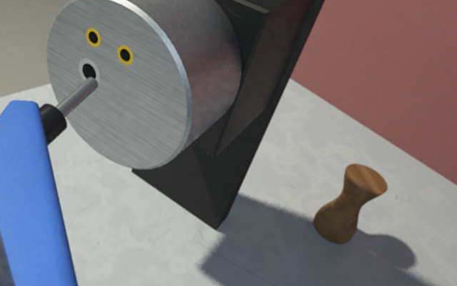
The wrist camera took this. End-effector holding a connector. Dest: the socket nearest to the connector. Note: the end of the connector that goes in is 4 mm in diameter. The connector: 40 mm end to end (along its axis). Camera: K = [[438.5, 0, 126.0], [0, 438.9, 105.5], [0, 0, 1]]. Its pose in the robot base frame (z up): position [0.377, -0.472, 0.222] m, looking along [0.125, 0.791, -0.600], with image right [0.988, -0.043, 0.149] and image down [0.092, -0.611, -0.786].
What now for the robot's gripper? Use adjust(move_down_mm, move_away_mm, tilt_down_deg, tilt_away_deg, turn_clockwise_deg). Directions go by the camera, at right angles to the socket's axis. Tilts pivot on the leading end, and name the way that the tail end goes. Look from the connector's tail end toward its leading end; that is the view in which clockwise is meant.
adjust(-2.8, 0.5, -11, -3, 0)
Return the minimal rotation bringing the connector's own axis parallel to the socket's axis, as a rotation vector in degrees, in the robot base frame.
[-7, 6, -6]
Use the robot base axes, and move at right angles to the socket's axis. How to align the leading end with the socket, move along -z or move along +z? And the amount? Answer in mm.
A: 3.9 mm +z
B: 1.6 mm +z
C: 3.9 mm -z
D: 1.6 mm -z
B
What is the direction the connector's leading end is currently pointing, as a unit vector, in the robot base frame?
[0.57, 0.80, 0.17]
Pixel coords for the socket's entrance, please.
[125, 55]
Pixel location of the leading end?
[94, 81]
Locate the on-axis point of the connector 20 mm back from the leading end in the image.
[49, 121]
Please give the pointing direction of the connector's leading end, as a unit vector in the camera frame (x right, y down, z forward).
[0.56, -0.57, 0.60]
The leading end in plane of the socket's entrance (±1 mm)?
no
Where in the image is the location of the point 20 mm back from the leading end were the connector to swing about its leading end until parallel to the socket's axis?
[43, 108]
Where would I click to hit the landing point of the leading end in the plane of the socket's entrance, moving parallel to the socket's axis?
[130, 62]
